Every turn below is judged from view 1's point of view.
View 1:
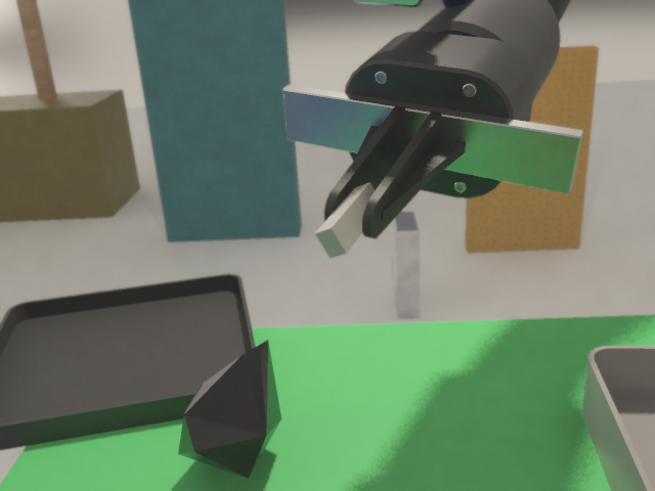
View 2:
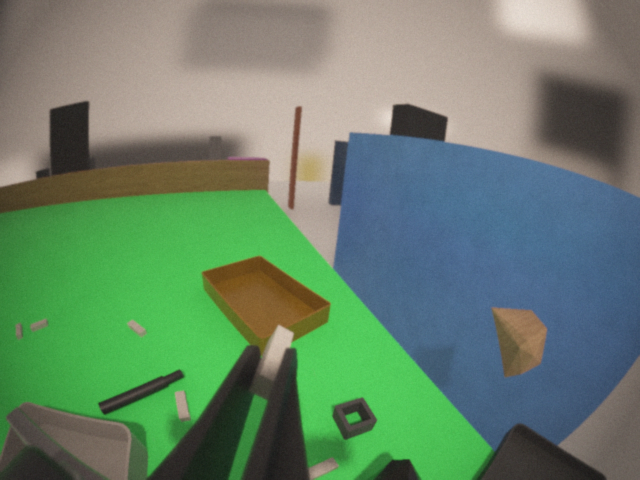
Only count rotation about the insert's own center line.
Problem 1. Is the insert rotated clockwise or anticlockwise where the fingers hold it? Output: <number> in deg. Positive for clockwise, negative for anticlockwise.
-32
